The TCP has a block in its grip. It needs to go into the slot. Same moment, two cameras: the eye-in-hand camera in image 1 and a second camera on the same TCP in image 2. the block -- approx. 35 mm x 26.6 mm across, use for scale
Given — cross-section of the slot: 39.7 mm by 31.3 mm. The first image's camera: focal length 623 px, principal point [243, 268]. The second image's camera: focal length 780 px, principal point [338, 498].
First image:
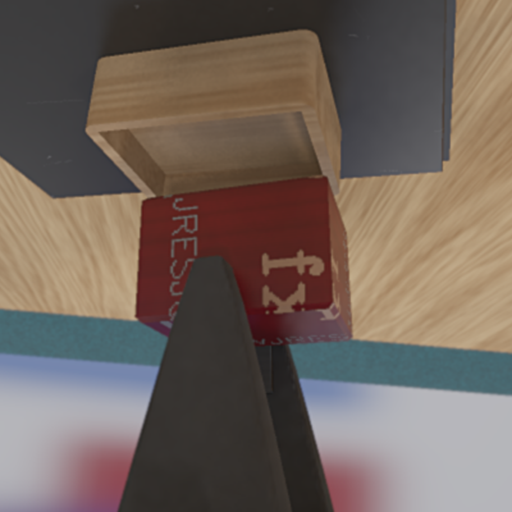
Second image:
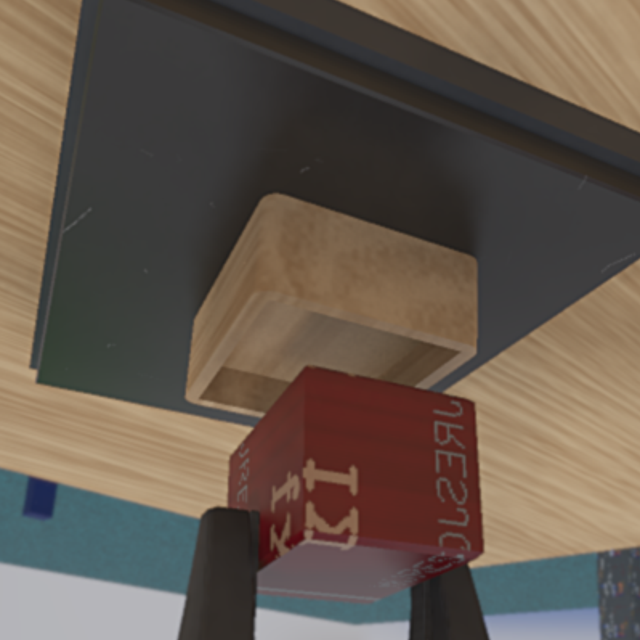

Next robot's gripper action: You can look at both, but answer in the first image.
Swing the block's rear end 4° to the left, pivoting on its leading end. Shift the block 7 mm to the left. Then push it straight in.

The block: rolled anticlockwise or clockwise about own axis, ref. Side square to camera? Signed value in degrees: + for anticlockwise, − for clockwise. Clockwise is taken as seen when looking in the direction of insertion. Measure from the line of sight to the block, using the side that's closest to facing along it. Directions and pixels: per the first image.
15

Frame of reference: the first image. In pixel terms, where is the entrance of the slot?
[220, 164]

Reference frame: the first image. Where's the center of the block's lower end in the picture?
[250, 213]

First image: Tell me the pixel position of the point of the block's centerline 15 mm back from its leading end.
[250, 285]

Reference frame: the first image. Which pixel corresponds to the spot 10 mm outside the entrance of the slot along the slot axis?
[216, 208]

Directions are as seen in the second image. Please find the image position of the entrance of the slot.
[318, 377]

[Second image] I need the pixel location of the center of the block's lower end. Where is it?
[342, 426]

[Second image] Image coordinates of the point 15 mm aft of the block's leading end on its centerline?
[342, 517]

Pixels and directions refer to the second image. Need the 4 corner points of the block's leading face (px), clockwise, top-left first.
[308, 364], [466, 398], [366, 472], [236, 451]

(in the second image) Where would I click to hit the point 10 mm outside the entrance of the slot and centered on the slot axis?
[314, 433]

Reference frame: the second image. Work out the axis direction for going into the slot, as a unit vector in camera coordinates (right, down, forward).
[0.05, -0.96, 0.28]

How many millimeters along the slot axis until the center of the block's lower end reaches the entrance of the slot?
11 mm

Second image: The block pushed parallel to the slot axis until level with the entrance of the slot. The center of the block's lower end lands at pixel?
[345, 365]

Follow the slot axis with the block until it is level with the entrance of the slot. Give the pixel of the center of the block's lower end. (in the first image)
[253, 166]
